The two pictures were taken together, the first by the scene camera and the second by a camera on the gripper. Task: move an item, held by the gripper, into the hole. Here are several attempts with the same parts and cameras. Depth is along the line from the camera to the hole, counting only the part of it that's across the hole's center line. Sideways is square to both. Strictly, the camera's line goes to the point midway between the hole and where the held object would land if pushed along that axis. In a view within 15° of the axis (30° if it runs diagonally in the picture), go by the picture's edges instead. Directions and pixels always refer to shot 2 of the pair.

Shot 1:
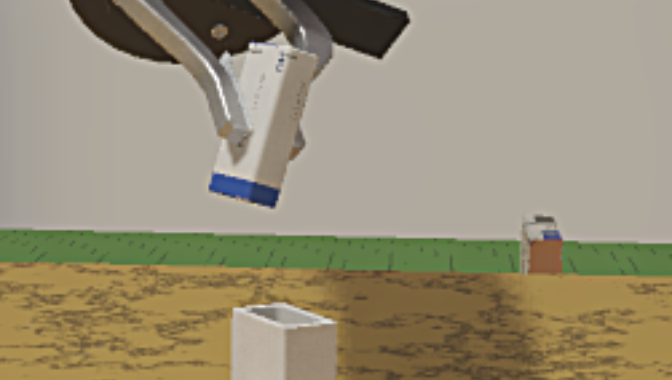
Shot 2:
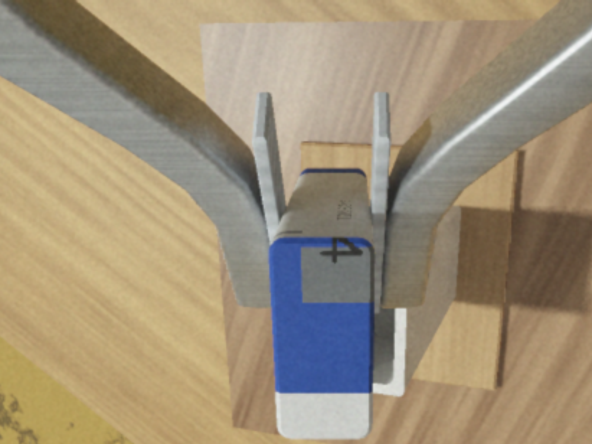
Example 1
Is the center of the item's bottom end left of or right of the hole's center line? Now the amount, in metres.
right, 0.002 m
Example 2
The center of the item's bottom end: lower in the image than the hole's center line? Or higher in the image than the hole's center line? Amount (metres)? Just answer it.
higher, 0.026 m
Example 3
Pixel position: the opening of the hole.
[368, 332]
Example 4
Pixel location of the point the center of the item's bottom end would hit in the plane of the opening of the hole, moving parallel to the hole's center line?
[379, 205]
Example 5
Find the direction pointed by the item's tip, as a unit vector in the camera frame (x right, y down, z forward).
[0.00, -0.40, 0.92]

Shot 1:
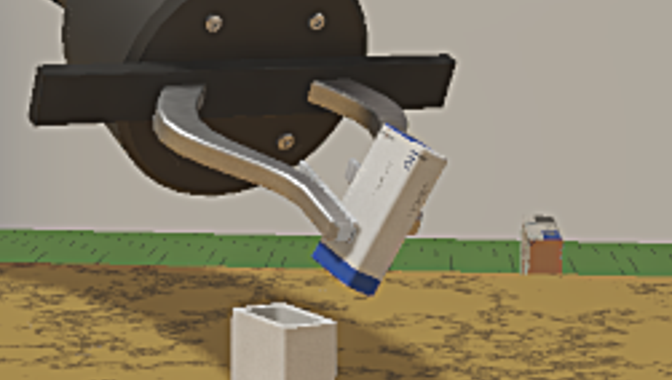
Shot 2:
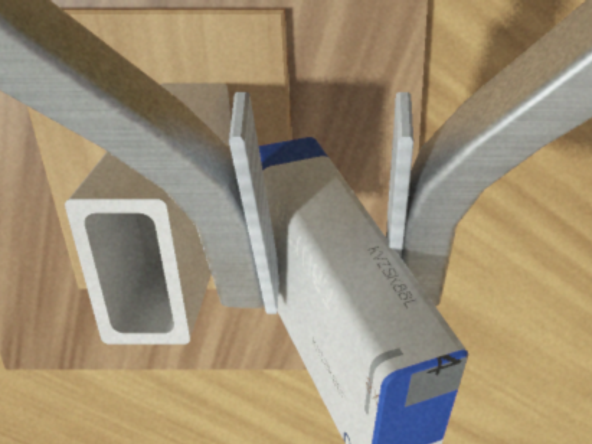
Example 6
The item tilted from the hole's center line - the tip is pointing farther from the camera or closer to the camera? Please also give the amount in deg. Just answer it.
closer, 2 degrees
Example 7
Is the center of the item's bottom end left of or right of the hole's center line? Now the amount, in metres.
right, 0.017 m
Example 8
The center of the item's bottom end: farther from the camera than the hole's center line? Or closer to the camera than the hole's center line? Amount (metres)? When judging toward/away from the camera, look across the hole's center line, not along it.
closer, 0.024 m
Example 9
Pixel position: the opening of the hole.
[131, 277]
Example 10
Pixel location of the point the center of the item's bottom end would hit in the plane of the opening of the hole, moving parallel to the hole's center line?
[285, 191]
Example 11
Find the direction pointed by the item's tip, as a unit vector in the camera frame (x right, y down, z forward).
[-0.41, -0.71, 0.58]
